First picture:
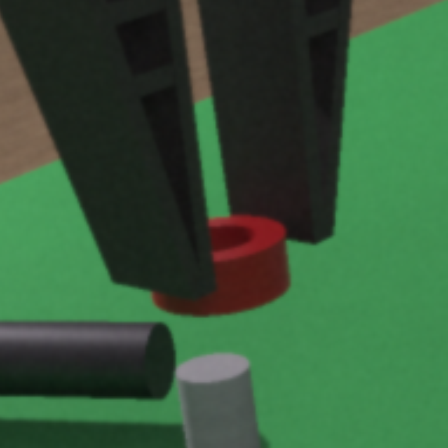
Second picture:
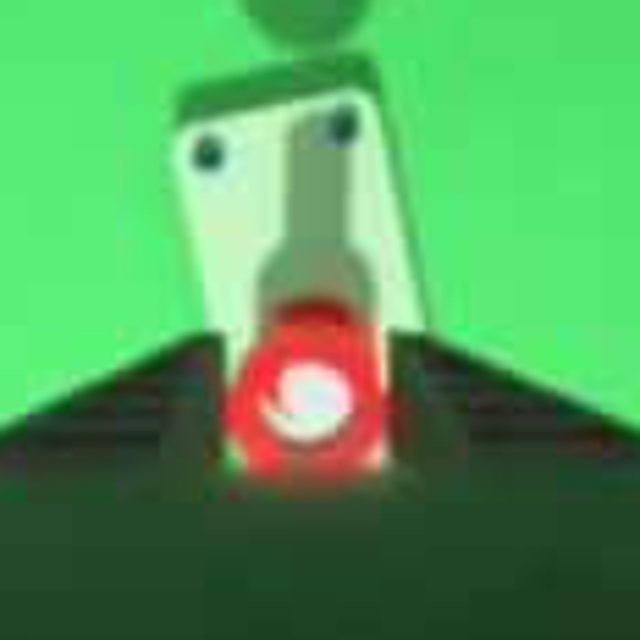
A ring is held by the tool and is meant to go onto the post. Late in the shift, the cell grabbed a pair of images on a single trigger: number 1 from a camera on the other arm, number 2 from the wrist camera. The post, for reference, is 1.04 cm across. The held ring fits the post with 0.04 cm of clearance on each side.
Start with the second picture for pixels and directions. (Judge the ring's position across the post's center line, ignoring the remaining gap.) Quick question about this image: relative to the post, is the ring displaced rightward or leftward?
It's displaced leftward.
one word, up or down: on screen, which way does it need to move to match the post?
down
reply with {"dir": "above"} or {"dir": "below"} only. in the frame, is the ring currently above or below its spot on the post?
{"dir": "above"}
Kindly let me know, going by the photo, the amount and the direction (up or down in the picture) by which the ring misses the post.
Up, 2 mm
